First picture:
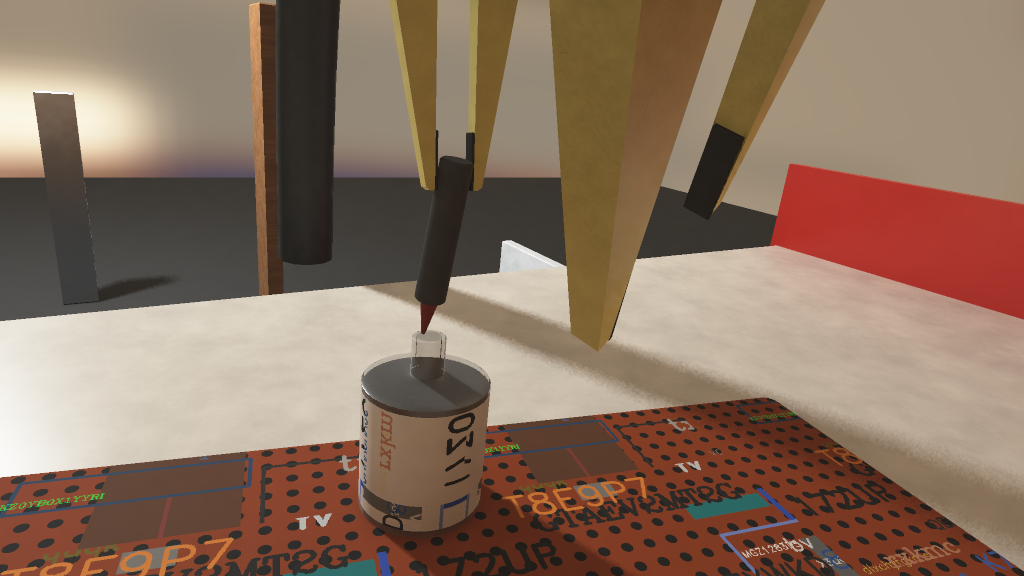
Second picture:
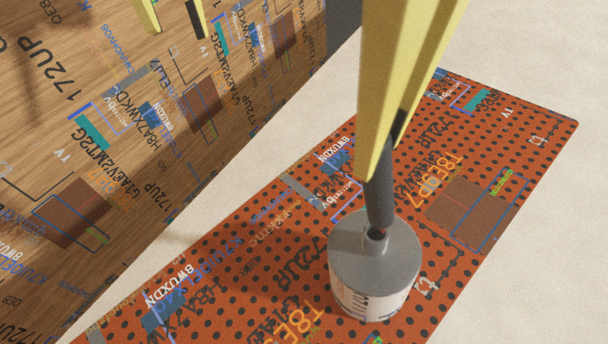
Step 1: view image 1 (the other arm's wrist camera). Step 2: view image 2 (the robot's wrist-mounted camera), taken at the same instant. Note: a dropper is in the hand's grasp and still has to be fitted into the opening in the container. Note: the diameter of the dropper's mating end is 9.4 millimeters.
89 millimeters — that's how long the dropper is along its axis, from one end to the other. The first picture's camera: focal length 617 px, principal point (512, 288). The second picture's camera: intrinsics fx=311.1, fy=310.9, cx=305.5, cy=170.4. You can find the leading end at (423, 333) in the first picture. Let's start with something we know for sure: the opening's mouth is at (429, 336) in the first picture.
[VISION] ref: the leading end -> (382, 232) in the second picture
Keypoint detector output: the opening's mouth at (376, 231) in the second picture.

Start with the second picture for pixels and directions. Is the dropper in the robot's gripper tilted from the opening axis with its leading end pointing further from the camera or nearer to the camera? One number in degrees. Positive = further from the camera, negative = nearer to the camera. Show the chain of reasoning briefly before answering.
Leading end at (382, 232)
50 mm back along its center line: (378, 189)
If it were straight, that would be at (391, 187)
The difference has a component of 3.9 px nearer to the camera
At about 1.55 px/mm, that's 3.9 / 1.55 = 2.5 mm
Its tail end leans asin(2.5 / 50) = 3° that way, so its leading end points further from the camera
Answer: 3

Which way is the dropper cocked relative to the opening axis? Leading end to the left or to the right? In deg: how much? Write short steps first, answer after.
Leading end at (382, 232)
50 mm back along its center line: (378, 189)
If it were straight, that would be at (391, 187)
The difference has a component of 12.9 px to the left
At about 1.98 px/mm, that's 12.9 / 1.98 = 6.5 mm
Its tail end leans asin(6.5 / 50) = 7° that way, so its leading end points to the right
Answer: Right, 7°

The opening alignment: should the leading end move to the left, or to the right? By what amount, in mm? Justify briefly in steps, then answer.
Leading end at (382, 232), opening at (376, 231)
Gap along the axis ≈ 0.3 mm
Pushed straight in, it lands at (382, 232)
Its miss has a component of 6.6 px to the right
Scale that way ≈ 1.6 px/mm
Offset = 6.6 / 1.6 = 4.1 mm
Answer: Left, 4.1 mm
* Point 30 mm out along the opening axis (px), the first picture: (432, 279)
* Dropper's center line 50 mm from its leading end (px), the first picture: (441, 241)
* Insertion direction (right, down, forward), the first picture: [-0.10, 0.94, 0.32]
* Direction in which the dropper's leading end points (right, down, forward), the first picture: [-0.22, 0.91, 0.36]
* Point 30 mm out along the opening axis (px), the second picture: (380, 207)
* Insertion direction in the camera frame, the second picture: [0.10, 0.62, 0.78]
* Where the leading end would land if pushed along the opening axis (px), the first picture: (423, 333)

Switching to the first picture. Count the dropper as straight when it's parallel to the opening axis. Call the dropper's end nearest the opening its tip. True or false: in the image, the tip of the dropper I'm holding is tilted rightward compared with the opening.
False

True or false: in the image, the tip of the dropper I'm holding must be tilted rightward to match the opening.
True
